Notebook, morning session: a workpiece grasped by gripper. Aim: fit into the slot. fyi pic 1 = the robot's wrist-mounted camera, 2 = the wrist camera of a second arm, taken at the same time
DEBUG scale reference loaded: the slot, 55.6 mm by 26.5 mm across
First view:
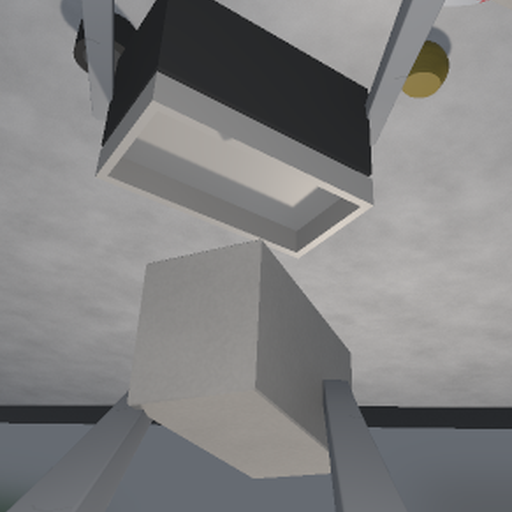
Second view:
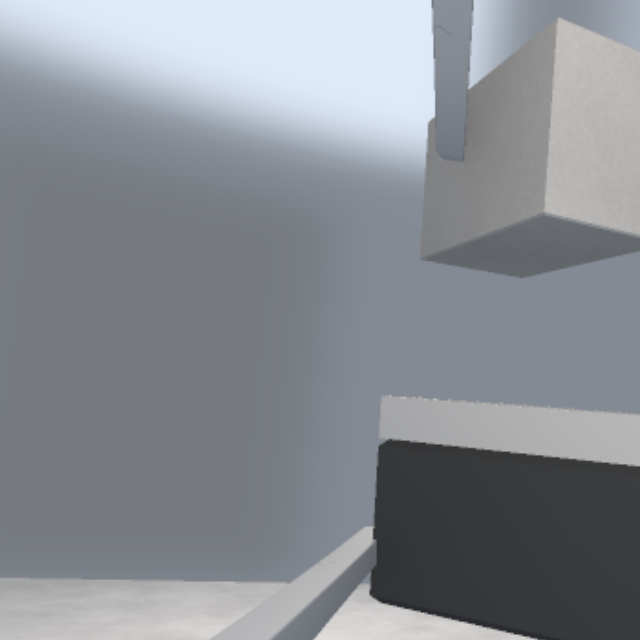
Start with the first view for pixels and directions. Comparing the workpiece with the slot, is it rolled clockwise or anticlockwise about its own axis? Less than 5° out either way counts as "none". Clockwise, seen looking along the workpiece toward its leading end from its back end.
clockwise
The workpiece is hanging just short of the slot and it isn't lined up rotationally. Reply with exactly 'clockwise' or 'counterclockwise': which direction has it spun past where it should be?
clockwise
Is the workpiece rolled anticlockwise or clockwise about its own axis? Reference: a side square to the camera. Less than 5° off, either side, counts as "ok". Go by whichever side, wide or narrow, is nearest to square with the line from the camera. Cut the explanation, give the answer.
anticlockwise
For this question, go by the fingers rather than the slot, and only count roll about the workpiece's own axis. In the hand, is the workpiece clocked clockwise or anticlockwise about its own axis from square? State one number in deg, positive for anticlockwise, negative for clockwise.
22
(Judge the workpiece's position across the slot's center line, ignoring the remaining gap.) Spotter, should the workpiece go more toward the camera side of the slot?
Yes
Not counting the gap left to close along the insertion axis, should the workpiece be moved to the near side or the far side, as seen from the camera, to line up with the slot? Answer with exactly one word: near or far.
near
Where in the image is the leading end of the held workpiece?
(259, 312)
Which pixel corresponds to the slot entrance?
(236, 191)
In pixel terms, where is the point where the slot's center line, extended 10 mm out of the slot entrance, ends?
(234, 226)
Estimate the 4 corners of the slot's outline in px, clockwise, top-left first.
(157, 110), (361, 206), (296, 252), (107, 175)
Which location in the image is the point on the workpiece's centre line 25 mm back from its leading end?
(254, 419)
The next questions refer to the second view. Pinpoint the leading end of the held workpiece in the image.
(531, 253)
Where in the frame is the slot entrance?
(557, 408)
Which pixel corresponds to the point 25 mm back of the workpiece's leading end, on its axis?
(540, 123)
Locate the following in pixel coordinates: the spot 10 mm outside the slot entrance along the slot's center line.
(560, 356)
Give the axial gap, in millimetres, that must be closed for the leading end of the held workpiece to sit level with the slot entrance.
29.9 mm
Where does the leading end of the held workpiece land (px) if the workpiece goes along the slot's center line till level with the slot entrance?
(520, 405)
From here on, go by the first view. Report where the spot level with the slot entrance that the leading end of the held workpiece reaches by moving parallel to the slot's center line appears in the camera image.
(264, 203)
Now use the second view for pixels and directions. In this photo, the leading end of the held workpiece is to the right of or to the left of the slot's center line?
left
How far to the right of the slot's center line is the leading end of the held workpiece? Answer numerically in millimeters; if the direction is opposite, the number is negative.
-7.1
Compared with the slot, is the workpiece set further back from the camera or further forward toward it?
Further back
